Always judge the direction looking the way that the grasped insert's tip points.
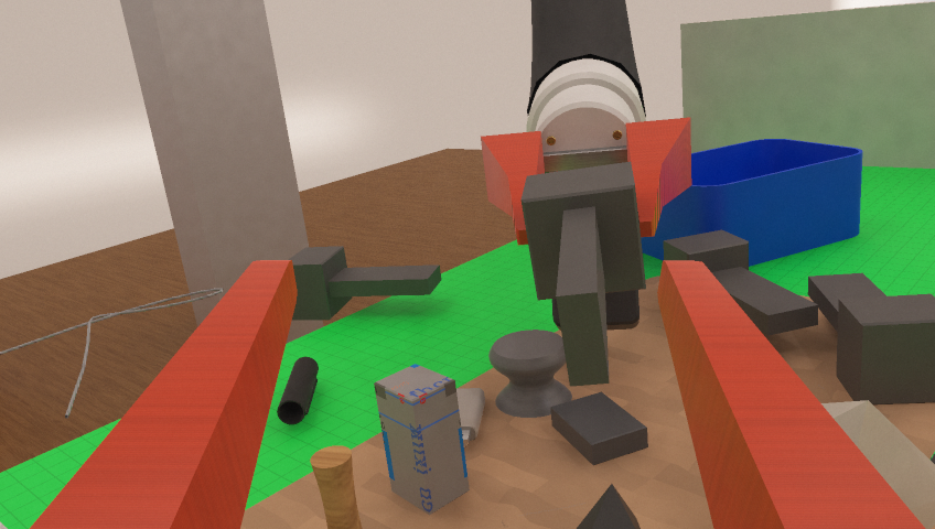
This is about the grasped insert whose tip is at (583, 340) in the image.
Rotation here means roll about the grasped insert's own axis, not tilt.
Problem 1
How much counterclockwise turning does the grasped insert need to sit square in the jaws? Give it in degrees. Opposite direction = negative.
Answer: 3
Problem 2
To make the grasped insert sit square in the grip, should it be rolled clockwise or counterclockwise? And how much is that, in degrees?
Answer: Counterclockwise, 3°
